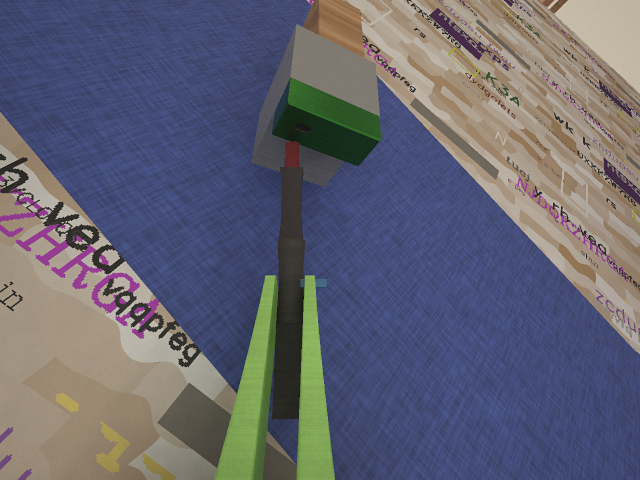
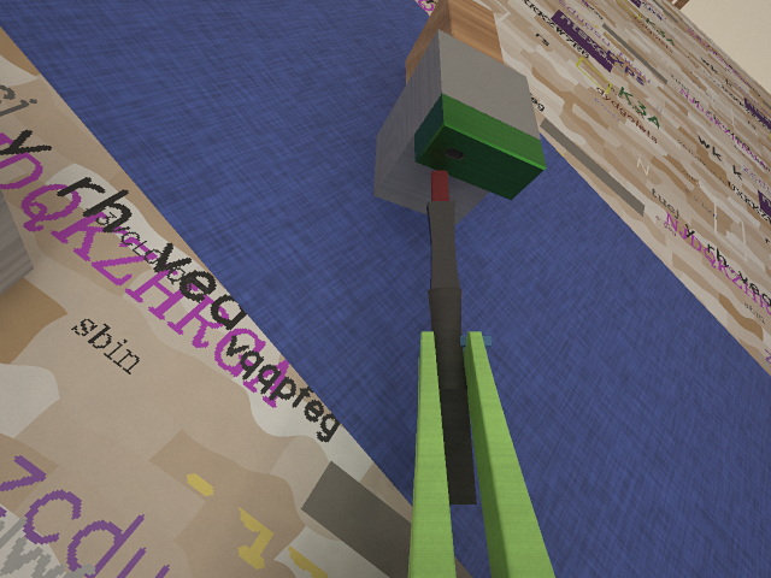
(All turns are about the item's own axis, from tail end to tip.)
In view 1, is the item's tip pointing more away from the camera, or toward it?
Away
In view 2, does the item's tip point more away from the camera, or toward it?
Away
